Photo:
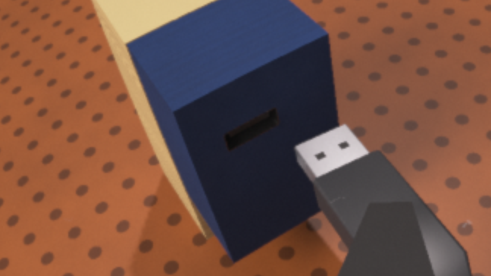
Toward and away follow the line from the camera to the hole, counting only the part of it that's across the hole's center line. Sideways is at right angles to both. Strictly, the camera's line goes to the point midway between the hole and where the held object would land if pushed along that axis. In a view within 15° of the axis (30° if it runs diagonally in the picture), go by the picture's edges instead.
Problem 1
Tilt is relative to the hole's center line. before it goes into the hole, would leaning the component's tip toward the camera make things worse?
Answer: no
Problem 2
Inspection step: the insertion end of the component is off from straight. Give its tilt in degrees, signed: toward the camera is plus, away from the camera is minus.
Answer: -7.0°
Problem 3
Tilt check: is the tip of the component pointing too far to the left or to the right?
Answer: right
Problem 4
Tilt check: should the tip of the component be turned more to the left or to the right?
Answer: left
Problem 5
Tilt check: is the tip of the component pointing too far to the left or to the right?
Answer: right
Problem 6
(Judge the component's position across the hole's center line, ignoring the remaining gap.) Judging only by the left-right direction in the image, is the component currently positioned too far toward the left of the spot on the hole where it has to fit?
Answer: No
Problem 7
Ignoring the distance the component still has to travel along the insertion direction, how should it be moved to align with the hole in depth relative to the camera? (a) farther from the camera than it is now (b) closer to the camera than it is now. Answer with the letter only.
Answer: b
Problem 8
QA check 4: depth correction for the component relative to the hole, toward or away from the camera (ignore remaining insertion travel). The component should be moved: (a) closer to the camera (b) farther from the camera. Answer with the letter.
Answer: a
